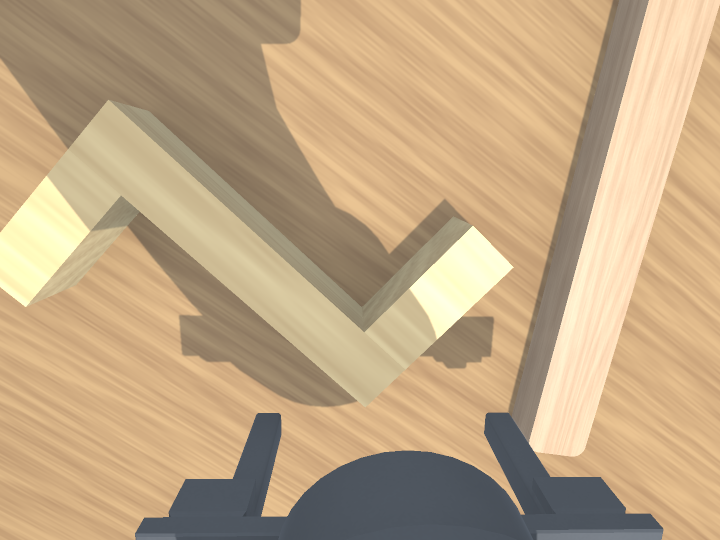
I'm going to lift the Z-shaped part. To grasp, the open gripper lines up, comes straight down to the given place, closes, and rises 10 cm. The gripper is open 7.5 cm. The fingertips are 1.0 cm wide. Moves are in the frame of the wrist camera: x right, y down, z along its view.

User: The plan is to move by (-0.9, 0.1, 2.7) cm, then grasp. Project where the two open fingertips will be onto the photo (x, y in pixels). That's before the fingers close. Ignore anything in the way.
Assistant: (270, 403) and (445, 403)

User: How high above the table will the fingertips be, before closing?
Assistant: 1.5 cm

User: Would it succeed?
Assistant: No
